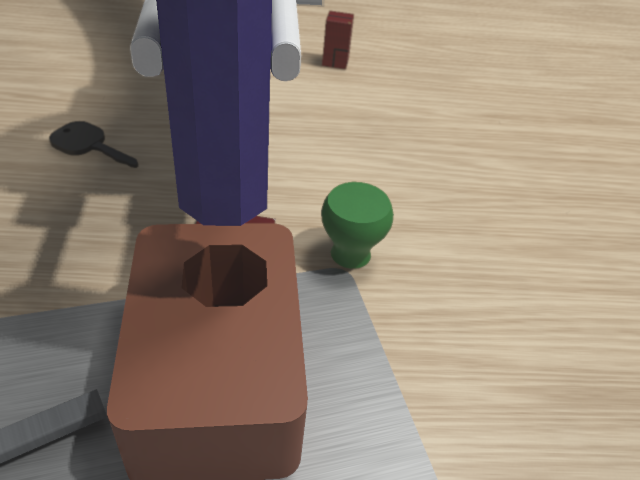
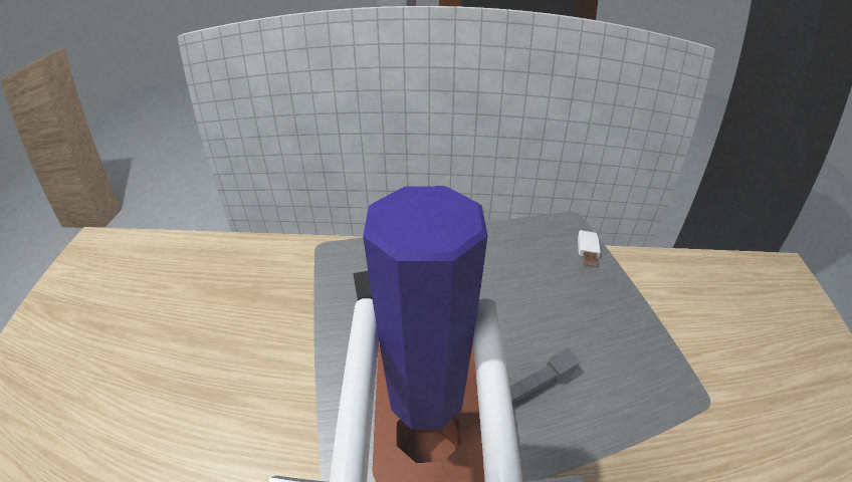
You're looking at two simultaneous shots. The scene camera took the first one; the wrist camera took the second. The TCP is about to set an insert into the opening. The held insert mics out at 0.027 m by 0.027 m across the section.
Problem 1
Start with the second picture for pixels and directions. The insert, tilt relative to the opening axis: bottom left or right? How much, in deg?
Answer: 0°
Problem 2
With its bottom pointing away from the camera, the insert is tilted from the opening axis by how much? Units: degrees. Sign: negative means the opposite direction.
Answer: 1
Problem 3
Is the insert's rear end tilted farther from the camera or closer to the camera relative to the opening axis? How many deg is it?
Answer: 1° closer
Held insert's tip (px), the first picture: (224, 199)
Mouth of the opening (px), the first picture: (225, 274)
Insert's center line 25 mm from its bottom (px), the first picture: (221, 132)
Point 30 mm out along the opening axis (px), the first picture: (222, 211)
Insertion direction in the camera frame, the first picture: [-0.08, 0.71, 0.70]
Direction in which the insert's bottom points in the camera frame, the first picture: [-0.08, 0.73, 0.68]
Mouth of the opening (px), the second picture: (428, 433)
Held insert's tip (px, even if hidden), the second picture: (426, 399)
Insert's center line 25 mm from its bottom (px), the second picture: (426, 367)
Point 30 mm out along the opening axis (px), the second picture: (428, 405)
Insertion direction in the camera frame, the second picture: [0.00, 0.77, 0.64]
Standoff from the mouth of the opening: 35 mm
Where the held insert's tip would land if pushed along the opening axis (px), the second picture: (426, 432)
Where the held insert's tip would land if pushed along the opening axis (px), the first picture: (227, 274)
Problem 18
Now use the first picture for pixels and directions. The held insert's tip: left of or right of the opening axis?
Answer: Right
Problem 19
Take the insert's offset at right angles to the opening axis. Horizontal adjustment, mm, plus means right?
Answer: -1 mm
